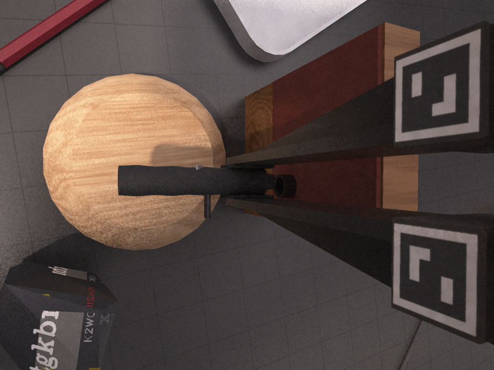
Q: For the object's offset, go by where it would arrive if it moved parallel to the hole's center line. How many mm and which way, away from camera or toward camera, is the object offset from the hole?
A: 3.3 mm toward the camera.
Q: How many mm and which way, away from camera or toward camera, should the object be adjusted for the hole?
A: 3.3 mm away from the camera.
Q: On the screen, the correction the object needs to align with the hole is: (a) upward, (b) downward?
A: (b) downward
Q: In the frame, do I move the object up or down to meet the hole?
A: down
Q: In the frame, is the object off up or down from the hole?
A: up
